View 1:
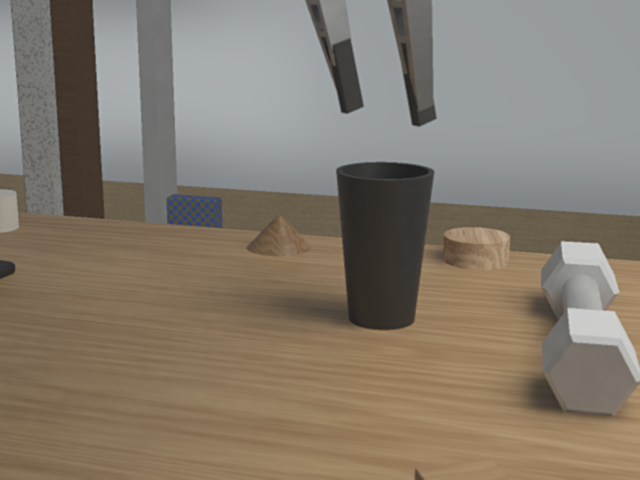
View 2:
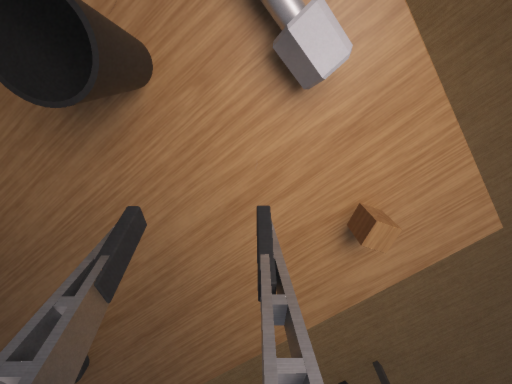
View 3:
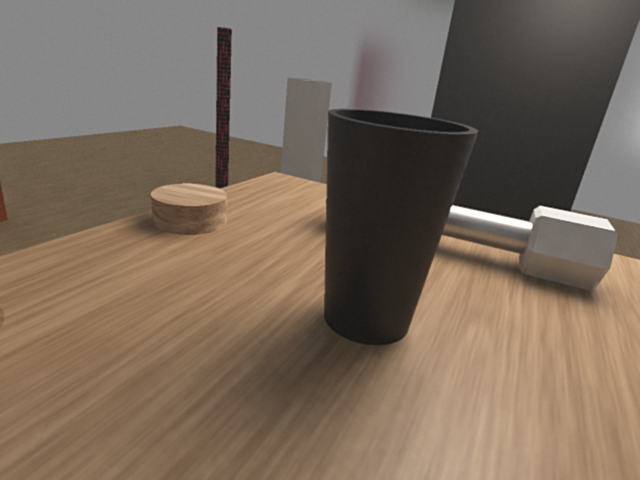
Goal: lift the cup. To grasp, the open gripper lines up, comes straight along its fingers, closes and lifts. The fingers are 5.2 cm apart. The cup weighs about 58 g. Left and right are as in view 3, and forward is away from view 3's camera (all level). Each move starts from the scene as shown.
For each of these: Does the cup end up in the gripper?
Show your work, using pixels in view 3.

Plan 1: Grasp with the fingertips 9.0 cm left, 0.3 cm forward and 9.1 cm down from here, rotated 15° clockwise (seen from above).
Open fingertips: (393, 229) and (509, 234)
Their height above the table: 6.4 cm
Way in: a finger hits the cup at (396, 195).
Answer: No.

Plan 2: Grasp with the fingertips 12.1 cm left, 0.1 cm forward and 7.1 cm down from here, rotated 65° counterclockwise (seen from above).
Open fingertips: (399, 199) and (379, 164)
Their height above the table: 8.3 cm
Way in: clear.
The fingers overlap it by 2.2 cm from their tips.
Width at the pads: 0.7 cm
Once gripped, the pads press on it about 5° from head-on.
Weight: about 58 g
Center of mass: (381, 231)
The pads can hold that.
Answer: Yes.

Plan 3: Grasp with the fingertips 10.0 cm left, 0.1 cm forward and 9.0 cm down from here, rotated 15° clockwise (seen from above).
Open fingertips: (372, 228) and (490, 233)
Their height above the table: 6.4 cm
Way in: clear.
The fingers overlap it by 0.9 cm from their tips.
They only catch its edge, so the first finger pushes it aside.
Answer: No.

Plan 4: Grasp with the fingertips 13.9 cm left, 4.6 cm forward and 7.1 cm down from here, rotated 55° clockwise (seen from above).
Open fingertips: (294, 142) and (388, 163)
Their height above the table: 8.3 cm
Way in: clear.
The fingers overlap it by 2.2 cm from their tips.
Width at the pads: 0.5 cm
Once gripped, the pads press on it head-on.
Weight: about 58 g
Center of mass: (381, 231)
The pads can hold that.
Answer: Yes.

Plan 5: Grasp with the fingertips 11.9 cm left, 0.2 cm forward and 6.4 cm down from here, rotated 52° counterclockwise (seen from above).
Open fingertips: (391, 176) and (399, 150)
Their height above the table: 9.0 cm
Way in: clear.
The fingers overlap it by 1.4 cm from their tips.
Width at the pads: 0.5 cm
Once gripped, the pads press on it about 5° from head-on.
Weight: about 58 g
Center of mass: (381, 231)
The pads can hold that.
Answer: Yes.

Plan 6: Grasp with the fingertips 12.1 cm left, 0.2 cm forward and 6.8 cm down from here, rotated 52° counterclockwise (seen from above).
Open fingertips: (384, 187) and (393, 158)
Their height above the table: 8.6 cm
Way in: clear.
The fingers overlap it by 1.8 cm from their tips.
Width at the pads: 0.5 cm
Once gripped, the pads press on it about 10° from head-on.
Weight: about 58 g
Center of mass: (381, 231)
The pads can hold that.
Answer: Yes.

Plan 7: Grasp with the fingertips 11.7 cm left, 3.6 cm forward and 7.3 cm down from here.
Open fingertips: (335, 165) and (428, 165)
Their height above the table: 8.1 cm
Way in: a finger hits the cup at (351, 119).
Answer: No.

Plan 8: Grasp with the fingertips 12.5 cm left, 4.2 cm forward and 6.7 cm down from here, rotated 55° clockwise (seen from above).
Open fingertips: (321, 138) and (421, 159)
Their height above the table: 8.7 cm
Way in: clear.
The fingers overlap it by 1.7 cm from their tips.
Width at the pads: 0.5 cm
Once gripped, the pads press on it about 10° from head-on.
Weight: about 58 g
Center of mass: (381, 231)
The pads can hold that.
Answer: Yes.
